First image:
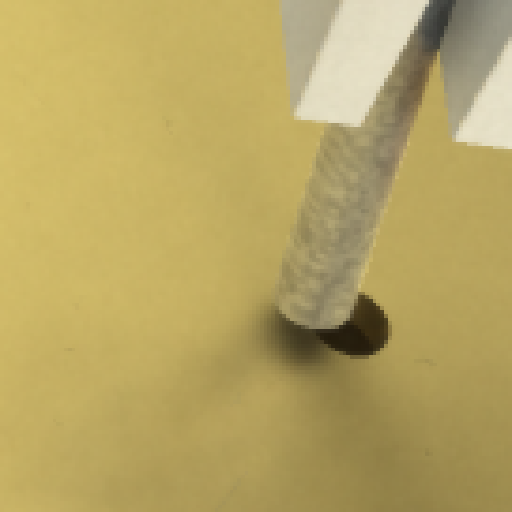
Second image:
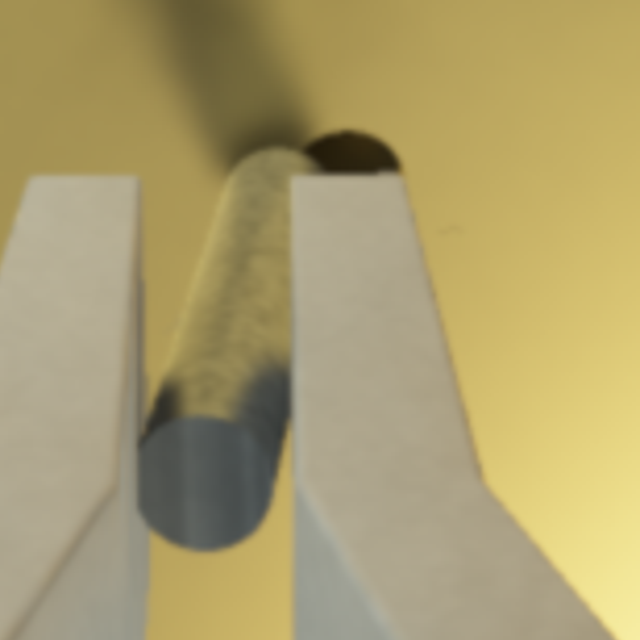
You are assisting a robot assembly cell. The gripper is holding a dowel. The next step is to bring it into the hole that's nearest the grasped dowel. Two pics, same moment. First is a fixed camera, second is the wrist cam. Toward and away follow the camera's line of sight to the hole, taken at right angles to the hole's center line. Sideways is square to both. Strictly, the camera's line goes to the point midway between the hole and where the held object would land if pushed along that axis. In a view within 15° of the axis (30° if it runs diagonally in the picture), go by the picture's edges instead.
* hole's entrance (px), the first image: [349, 322]
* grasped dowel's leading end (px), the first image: [312, 300]
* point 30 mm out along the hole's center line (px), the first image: [495, 70]
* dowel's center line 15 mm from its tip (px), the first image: [361, 149]
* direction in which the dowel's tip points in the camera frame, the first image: [-0.24, 0.76, 0.60]
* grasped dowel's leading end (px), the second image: [279, 203]
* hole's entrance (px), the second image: [347, 183]
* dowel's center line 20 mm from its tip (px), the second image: [242, 336]
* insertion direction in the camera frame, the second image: [0.01, -0.33, 0.94]
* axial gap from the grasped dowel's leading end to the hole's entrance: 2 mm
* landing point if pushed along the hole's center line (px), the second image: [279, 185]
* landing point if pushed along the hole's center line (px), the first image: [303, 317]

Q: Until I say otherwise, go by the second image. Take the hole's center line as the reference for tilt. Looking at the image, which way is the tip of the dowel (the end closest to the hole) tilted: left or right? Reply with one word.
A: right

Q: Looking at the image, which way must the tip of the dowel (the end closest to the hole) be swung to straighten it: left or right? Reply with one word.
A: left

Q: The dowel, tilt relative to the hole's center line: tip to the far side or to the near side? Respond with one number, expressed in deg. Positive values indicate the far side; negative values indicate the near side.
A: 9.0

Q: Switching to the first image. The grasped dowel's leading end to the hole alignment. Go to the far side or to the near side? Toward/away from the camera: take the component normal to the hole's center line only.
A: far side

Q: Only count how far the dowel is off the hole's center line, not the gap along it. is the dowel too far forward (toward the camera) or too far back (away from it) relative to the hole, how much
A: too far forward, 2 mm
